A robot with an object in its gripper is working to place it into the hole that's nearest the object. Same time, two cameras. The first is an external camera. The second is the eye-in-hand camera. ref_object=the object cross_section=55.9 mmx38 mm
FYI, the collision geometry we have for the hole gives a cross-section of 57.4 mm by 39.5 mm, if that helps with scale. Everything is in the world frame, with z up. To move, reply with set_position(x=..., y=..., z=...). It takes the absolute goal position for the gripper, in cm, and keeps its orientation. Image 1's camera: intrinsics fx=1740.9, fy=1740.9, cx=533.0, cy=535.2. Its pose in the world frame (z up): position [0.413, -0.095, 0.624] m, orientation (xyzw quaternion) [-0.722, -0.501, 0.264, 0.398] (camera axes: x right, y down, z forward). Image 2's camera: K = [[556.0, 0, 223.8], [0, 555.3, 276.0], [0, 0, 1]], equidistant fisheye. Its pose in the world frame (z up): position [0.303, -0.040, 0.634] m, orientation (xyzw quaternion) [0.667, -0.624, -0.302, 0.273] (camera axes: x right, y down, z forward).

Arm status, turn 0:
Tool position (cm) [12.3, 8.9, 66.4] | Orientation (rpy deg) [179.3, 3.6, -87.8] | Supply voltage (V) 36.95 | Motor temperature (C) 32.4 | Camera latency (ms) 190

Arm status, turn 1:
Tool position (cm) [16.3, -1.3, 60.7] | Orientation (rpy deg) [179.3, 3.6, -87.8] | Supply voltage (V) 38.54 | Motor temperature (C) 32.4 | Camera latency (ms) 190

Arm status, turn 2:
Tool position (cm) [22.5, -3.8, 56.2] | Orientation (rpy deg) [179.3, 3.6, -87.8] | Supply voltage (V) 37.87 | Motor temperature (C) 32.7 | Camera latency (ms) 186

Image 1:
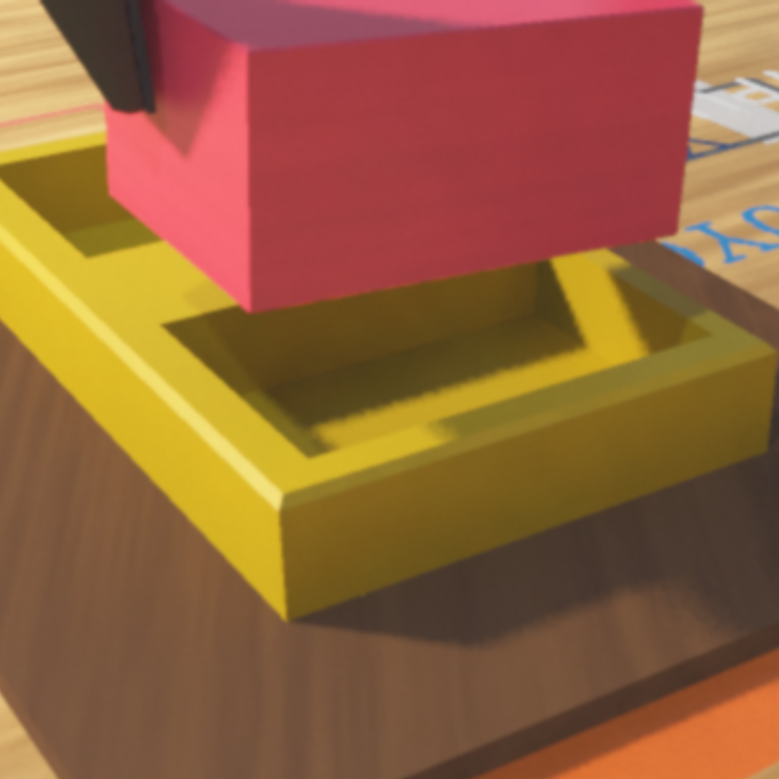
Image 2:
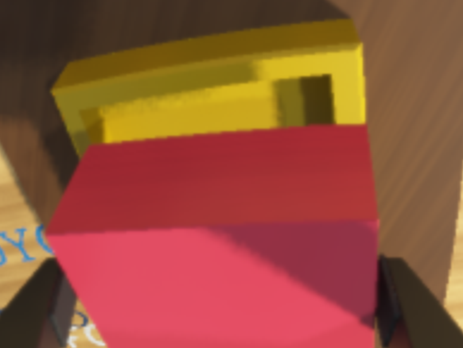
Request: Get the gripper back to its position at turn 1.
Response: set_position(x=16.3, y=-1.3, z=60.7)
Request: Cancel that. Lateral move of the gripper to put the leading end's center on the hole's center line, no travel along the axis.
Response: set_position(x=22.4, y=-3.3, z=56.2)
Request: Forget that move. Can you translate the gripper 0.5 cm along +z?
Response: set_position(x=22.5, y=-3.8, z=56.7)
